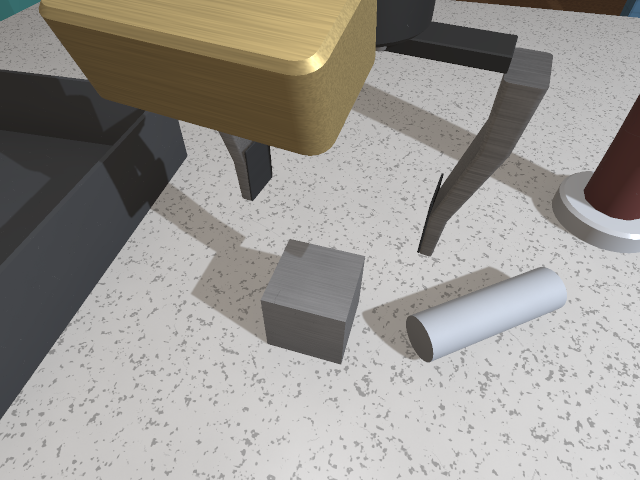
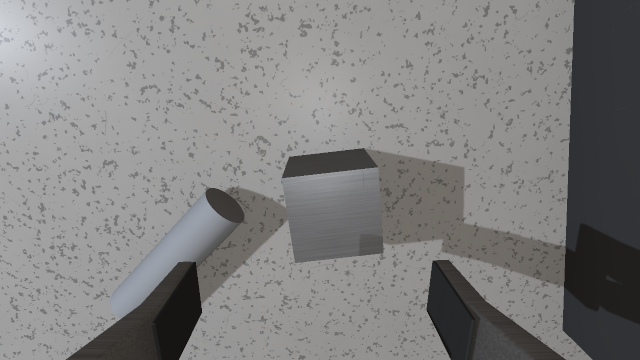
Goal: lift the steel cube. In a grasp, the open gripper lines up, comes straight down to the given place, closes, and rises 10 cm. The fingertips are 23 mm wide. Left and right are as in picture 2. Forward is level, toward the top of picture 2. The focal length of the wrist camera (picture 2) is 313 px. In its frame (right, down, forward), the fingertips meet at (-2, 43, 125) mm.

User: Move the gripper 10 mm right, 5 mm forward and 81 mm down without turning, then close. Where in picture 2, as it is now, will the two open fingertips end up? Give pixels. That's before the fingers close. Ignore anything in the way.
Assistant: (258, 201) and (401, 201)

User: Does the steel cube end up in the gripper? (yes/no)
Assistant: yes

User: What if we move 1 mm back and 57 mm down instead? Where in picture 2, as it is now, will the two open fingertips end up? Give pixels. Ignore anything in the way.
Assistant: (234, 228) and (394, 227)

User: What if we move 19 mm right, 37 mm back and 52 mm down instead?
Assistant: (270, 286) and (424, 285)

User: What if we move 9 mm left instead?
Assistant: (175, 287) and (405, 286)
